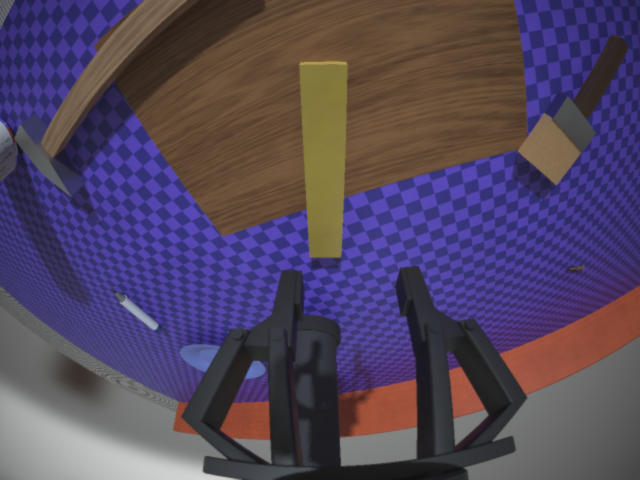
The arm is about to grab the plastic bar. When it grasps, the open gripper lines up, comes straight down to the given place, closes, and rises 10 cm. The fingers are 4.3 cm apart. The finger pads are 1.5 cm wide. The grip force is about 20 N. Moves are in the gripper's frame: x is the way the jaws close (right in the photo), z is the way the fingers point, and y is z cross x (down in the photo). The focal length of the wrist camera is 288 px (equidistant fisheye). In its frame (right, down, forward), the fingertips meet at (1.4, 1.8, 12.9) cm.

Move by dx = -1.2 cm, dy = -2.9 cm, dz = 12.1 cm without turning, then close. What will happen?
It's held firmly, and lifts cleanly.
